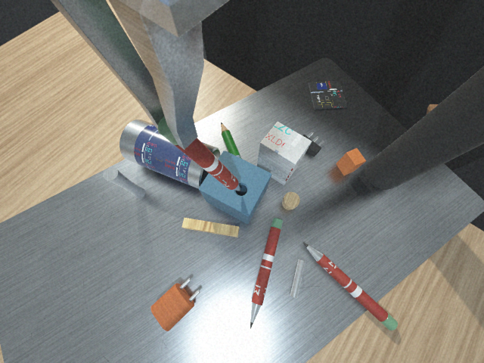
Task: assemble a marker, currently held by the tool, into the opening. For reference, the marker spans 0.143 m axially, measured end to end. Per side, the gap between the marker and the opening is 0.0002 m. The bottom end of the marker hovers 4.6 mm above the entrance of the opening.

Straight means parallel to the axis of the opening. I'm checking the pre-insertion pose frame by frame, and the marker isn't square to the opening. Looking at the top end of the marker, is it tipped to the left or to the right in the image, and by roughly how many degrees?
To the left, about 18°
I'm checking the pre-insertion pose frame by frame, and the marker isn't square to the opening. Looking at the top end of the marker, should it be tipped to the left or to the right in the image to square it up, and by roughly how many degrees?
To the right, about 18°
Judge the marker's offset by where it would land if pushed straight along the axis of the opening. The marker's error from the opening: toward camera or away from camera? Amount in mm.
Toward camera, 3 mm.
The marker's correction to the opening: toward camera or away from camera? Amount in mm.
Away from camera, 3 mm.
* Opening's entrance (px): (241, 189)
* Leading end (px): (240, 190)
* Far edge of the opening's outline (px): (241, 184)
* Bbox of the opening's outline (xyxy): [235, 184, 247, 195]
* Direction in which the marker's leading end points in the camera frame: [0.30, 0.30, 0.91]
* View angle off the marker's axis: 25°
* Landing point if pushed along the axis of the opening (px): (240, 192)
